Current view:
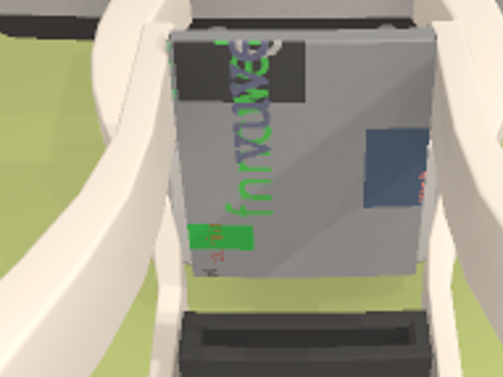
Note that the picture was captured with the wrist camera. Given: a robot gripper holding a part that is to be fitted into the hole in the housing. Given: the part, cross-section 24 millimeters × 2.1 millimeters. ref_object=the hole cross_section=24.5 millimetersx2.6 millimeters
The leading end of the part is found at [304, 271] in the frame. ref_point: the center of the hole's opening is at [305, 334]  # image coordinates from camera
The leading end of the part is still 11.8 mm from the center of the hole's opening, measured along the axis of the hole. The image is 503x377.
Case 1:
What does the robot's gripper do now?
It's lined up and straight, so guide it straight in.
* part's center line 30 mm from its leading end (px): [302, 53]
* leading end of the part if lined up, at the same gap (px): [304, 271]
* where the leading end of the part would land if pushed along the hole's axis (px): [305, 334]
